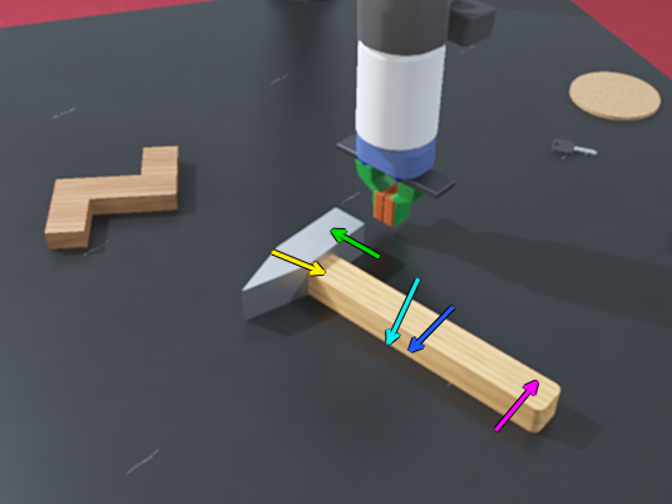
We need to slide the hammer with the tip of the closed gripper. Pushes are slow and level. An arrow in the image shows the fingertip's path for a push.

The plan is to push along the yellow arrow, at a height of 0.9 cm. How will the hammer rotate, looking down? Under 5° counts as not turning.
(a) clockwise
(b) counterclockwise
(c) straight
c
